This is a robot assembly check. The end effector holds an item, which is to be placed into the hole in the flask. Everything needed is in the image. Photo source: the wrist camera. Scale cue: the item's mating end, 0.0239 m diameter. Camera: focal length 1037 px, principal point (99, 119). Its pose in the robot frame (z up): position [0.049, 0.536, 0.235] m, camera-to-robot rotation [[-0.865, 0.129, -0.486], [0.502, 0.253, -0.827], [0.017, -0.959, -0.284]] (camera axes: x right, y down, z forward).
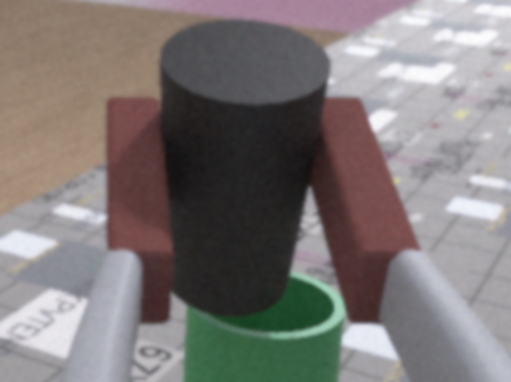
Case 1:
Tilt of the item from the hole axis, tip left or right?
left
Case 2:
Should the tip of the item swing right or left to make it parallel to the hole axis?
right
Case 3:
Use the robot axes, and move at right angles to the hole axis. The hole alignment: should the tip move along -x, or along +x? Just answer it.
-x
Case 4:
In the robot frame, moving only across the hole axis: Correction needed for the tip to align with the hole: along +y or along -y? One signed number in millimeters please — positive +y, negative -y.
+1.0
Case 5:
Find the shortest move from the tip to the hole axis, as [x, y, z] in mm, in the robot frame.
[-8.2, 1.0, 0.0]
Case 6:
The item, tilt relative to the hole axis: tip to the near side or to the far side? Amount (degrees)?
17 degrees to the far side
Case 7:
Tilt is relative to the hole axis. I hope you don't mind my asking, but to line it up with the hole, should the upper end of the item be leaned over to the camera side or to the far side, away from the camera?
Far side
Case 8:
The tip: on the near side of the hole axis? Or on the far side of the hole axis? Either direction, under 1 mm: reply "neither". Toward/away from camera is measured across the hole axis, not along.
near side
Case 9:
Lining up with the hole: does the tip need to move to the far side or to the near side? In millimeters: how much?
4.4 mm to the far side
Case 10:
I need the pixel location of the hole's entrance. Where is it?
(265, 300)
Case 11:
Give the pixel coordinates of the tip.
(225, 273)
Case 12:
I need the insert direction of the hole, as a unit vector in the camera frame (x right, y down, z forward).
[-0.02, 0.96, 0.28]
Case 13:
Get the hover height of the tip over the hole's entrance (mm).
6.5
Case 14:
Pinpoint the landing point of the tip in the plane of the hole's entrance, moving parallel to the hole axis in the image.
(224, 307)
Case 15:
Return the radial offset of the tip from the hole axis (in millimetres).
8.3
